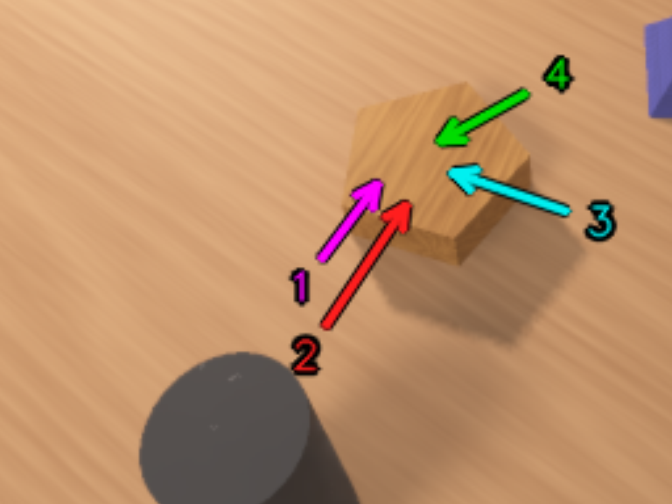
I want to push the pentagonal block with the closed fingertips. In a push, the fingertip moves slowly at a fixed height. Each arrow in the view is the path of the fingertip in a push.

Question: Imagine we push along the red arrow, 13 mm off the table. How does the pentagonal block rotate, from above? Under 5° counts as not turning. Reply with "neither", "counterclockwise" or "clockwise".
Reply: neither
